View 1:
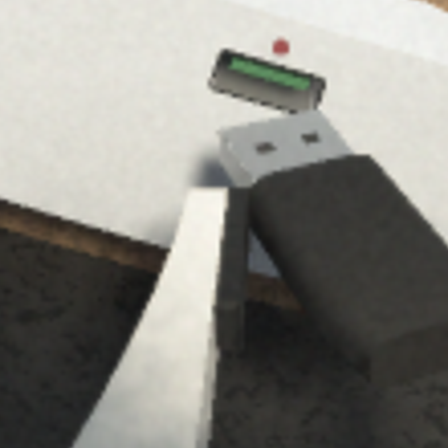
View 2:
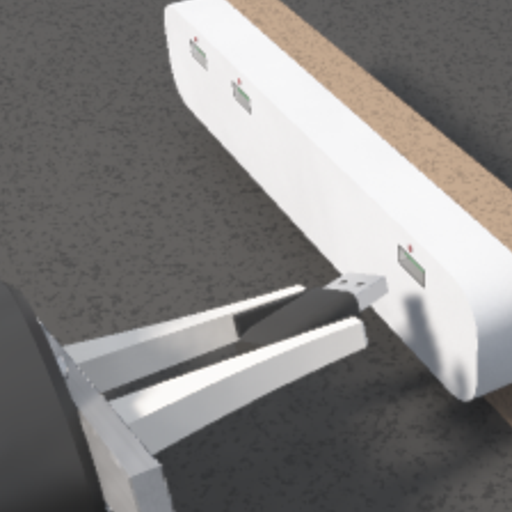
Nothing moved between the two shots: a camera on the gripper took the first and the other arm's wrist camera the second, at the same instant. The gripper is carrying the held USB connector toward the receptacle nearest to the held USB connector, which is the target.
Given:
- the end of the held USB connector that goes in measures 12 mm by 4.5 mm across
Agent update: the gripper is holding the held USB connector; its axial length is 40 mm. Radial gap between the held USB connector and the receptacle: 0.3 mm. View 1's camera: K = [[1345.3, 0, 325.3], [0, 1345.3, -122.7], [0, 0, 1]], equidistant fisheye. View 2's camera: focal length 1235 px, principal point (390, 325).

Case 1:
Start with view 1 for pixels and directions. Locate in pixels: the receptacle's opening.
(267, 84)
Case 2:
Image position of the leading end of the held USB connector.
(269, 134)
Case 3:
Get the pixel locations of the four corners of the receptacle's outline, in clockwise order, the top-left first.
(223, 51), (323, 81), (310, 115), (211, 86)
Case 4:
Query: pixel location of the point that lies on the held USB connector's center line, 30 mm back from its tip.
(385, 289)
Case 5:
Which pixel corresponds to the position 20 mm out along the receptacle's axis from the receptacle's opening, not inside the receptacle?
(260, 172)
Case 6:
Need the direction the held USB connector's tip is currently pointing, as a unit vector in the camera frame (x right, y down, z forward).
[-0.39, -0.33, 0.86]
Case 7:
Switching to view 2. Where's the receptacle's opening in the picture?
(411, 266)
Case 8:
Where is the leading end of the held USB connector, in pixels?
(368, 281)
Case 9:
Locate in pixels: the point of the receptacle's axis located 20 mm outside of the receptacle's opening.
(338, 292)
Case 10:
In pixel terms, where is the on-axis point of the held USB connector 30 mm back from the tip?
(285, 336)
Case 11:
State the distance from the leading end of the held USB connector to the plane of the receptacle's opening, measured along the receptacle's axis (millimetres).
12.2 mm
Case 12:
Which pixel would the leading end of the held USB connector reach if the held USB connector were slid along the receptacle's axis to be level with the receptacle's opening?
(412, 266)
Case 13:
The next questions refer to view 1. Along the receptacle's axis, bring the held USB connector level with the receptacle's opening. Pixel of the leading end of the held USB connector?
(273, 83)
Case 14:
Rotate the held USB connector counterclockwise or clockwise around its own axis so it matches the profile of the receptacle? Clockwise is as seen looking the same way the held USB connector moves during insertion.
Clockwise
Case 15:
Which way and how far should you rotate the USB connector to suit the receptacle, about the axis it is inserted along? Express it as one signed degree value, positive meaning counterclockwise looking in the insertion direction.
-18°
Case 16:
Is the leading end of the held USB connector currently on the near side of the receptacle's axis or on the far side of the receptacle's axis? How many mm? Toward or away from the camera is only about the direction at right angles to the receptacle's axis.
Near side, 0.2 mm
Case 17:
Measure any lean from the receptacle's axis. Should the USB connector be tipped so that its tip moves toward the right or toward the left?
Its tip should move toward the right.
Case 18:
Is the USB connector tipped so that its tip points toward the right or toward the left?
Its tip points toward the left.
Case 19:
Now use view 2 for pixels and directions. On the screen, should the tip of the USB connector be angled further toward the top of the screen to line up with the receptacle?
No
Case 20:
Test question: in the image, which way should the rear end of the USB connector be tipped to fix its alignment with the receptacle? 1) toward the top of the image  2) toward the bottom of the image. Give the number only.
1
